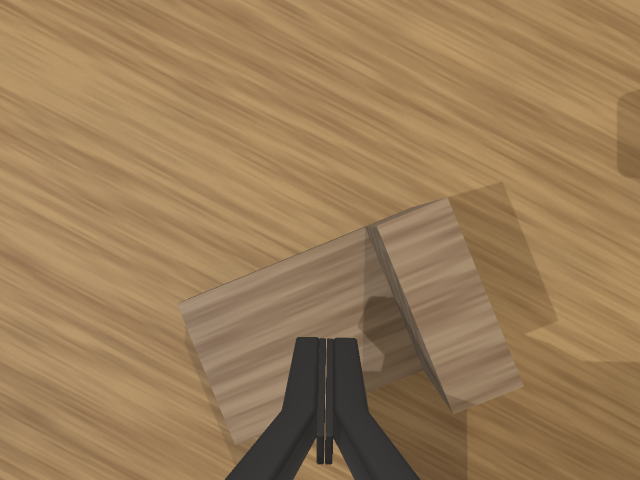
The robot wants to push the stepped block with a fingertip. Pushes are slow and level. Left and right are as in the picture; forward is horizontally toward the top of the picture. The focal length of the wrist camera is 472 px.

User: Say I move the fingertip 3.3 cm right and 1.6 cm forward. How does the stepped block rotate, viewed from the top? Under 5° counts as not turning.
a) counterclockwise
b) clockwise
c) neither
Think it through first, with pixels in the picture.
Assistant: The push goes from (326, 352) to (442, 295).
In the picture, it goes mostly right.
The center of mass is at (366, 312). Projected to the push's height, it's at (374, 331).
The push's line passes through the center of mass.
Pushing right, through the center of mass, slides it with almost no turn.
Answer: c
